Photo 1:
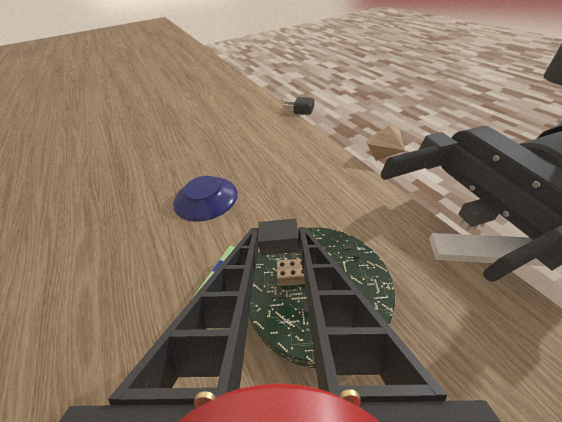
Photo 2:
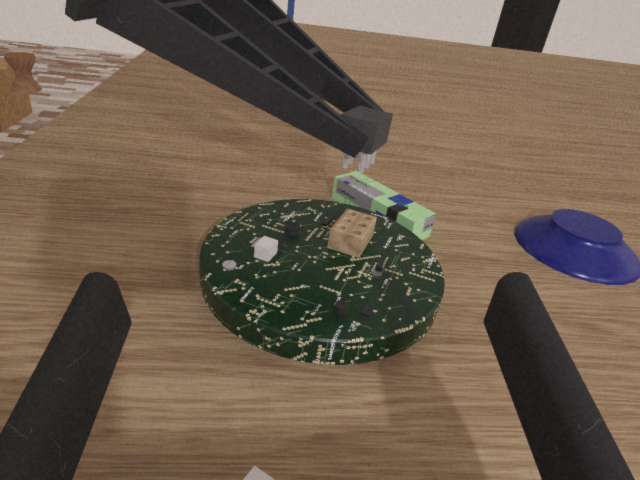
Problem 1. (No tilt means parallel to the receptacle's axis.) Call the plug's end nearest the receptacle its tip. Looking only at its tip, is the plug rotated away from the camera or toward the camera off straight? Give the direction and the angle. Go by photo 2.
Toward the camera, 4°

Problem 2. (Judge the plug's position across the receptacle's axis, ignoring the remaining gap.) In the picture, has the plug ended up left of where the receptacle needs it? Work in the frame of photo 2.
Yes

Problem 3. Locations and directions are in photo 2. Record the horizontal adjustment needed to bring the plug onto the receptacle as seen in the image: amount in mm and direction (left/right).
3.2 mm right

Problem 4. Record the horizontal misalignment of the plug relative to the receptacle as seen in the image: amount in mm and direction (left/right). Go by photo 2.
3.2 mm left

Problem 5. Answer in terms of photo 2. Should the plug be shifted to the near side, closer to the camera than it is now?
Yes

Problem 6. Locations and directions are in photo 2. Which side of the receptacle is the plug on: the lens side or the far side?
the far side

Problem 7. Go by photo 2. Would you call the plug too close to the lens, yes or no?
No
